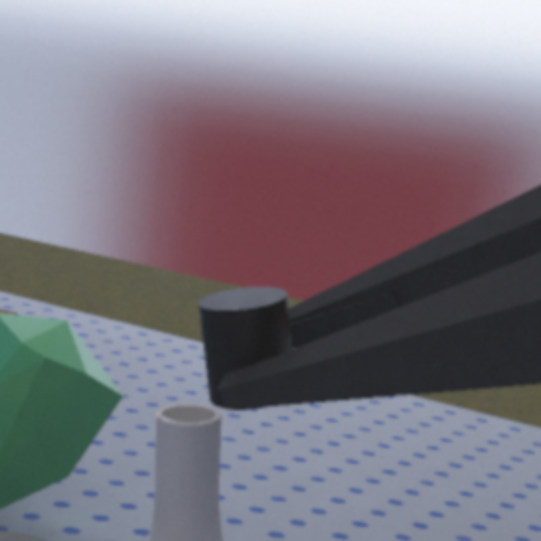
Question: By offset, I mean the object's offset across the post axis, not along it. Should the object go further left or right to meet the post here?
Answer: left

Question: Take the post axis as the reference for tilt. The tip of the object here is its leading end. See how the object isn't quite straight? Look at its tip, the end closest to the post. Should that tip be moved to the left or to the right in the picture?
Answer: Left

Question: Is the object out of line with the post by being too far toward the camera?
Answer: Yes
